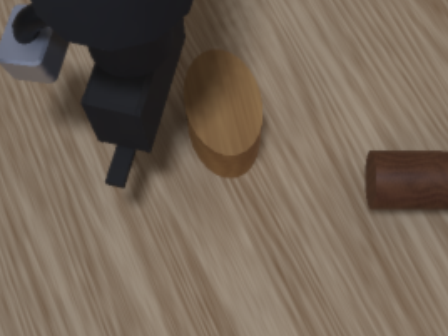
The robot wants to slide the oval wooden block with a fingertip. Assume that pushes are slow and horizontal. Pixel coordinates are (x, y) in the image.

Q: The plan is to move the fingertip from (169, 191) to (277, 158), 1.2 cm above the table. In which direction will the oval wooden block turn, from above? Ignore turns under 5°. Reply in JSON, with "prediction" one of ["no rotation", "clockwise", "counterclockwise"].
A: {"prediction": "counterclockwise"}
